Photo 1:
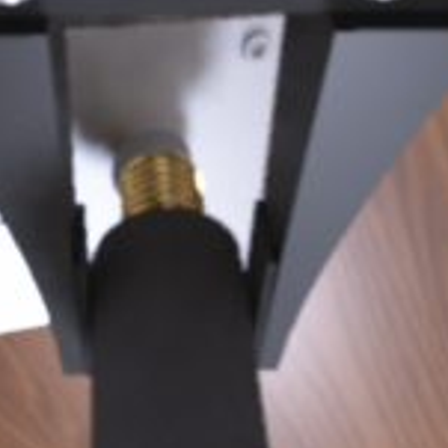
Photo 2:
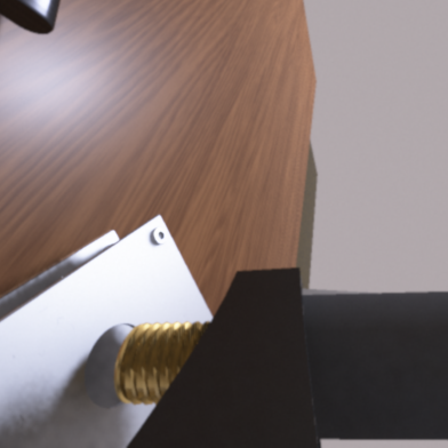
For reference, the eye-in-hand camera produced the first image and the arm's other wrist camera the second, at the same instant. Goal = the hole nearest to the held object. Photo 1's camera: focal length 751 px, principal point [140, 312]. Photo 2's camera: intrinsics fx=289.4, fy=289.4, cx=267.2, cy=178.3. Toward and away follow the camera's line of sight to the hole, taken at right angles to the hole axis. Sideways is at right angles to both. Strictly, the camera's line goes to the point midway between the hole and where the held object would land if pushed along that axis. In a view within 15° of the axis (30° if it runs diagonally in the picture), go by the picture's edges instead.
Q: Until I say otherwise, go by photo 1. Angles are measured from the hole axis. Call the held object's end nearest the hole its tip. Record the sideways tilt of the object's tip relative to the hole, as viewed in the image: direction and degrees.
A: Right, 18°

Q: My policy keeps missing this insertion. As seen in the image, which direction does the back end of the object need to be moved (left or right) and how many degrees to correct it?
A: Right, 18 degrees

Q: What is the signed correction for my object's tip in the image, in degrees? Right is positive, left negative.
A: -18°
